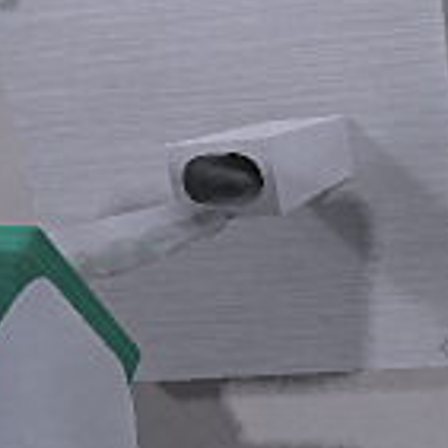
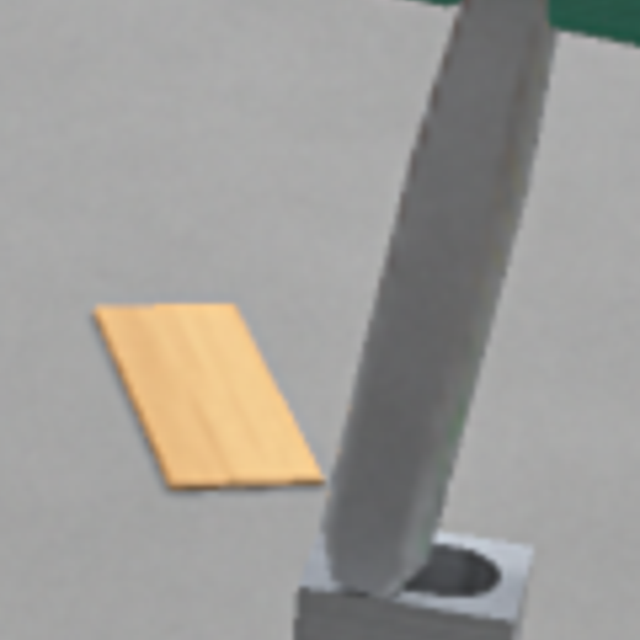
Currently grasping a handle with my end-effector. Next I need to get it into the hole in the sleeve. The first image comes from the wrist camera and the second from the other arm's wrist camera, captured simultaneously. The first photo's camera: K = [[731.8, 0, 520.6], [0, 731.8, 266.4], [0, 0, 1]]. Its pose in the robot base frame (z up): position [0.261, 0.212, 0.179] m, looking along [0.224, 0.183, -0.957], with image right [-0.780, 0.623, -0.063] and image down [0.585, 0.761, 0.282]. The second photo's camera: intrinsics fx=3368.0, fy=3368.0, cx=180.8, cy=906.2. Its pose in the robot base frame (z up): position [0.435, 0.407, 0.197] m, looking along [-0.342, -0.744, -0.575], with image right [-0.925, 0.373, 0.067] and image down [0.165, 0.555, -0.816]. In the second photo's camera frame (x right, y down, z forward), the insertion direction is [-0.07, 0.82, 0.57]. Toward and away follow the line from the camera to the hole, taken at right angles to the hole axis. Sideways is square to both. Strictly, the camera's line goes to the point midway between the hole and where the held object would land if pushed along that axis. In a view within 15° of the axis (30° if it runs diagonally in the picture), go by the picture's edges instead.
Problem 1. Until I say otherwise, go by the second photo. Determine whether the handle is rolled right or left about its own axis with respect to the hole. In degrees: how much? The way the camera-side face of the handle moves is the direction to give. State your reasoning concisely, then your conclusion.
Across its leading end, its midline runs from (332, 571) to (395, 597)
Matched to the hole, that would run from (329, 575) to (397, 593)
So it's rolled about 16° left
So: Left, 16°
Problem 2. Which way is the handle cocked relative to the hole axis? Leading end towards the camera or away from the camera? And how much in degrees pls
Towards, 4°
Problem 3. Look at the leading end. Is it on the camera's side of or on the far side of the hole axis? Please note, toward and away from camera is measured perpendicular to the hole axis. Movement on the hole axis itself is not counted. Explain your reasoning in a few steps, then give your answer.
The second photo: leading end at (363, 584), hole at (417, 566)
The first photo: leading end at (206, 214), hole at (222, 180)
Let g be the gap along the axis, d the offset away from the second photo's camera, and s the offset to the right in the second photo
s ≈ -4.2 mm
In the second photo it looks -2.0 mm out along the axis: 0.88 g + 0.48 d = -2.0
In the first photo it looks 4.1 mm across the axis (down is positive): -0.99 d + 0.16 s = 4.1
Solving: g = 0.4 mm, d = -4.8 mm
So: Camera's side
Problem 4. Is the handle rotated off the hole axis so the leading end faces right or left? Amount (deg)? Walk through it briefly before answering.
Leading end at (363, 584)
30 mm back along its center line: (452, 238)
If it were straight, that would be at (402, 240)
The difference has a component of 49.5 px right
At about 13.14 px/mm, that's 49.5 / 13.14 = 3.8 mm
Its back end leans asin(3.8 / 30) = 7° that way, so its leading end points left
So: Left, 7°
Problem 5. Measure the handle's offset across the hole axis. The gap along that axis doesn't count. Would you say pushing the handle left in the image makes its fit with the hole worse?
Yes
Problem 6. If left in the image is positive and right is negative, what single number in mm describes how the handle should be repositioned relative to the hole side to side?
-4.2 mm
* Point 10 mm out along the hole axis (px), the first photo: (193, 191)
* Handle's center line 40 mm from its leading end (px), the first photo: (75, 257)
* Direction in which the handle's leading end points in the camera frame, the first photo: [-0.05, -0.19, 0.98]
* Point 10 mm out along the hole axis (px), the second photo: (431, 457)
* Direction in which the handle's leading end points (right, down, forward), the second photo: [-0.20, 0.83, 0.52]
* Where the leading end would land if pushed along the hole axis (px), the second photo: (362, 589)
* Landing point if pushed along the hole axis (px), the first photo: (207, 213)
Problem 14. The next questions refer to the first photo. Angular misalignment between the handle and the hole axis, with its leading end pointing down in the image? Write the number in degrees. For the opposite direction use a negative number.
2
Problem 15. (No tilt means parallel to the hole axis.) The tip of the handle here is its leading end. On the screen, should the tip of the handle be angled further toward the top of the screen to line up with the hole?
Yes
